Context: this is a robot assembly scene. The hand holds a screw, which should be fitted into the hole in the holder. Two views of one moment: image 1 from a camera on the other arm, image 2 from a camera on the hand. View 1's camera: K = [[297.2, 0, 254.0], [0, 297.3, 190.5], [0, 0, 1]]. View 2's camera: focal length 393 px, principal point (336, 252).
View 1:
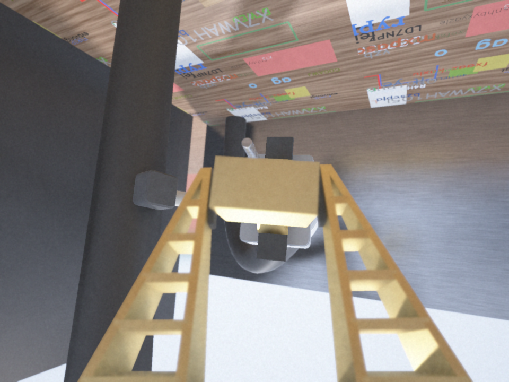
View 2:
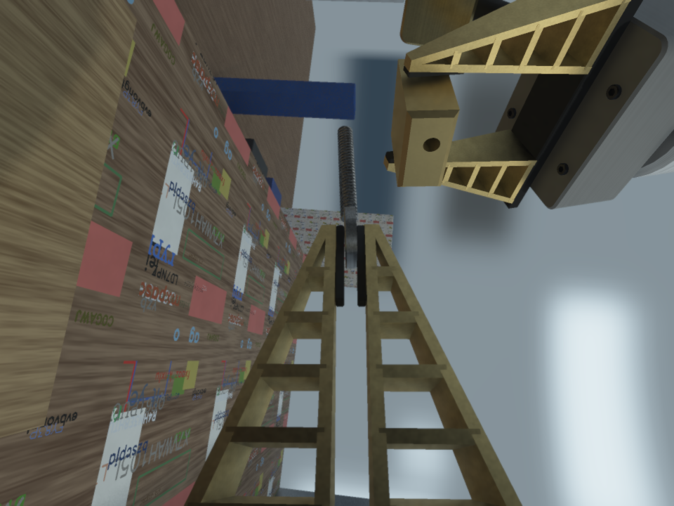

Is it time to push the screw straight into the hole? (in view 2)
Not yet. Swing the screw's tail end 8 degrees toward the viewer, pivoting on its tip. Move the screw 27.3 mm to the right and 12.3 mm away from the viewer. Then push it straight in.
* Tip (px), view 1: (246, 142)
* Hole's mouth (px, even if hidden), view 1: (257, 207)
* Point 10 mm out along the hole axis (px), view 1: (258, 211)
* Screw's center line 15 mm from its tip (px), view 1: (253, 155)
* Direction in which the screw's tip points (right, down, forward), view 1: [-0.20, -0.27, -0.94]
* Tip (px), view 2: (345, 131)
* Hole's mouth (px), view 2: (431, 144)
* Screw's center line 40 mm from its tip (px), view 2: (350, 237)
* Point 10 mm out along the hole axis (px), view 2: (435, 164)
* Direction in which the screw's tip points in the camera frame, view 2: [-0.02, -0.87, 0.49]
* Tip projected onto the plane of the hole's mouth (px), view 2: (344, 127)
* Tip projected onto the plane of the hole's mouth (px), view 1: (246, 141)
